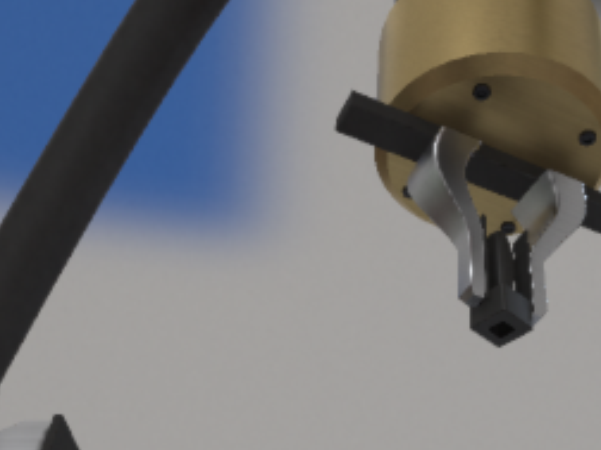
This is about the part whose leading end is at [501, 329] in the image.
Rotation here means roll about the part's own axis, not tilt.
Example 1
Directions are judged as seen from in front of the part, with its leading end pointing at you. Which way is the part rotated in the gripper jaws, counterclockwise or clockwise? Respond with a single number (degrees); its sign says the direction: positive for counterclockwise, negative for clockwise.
-19

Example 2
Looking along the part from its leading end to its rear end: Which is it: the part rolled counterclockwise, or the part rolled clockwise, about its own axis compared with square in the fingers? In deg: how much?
clockwise, 19°
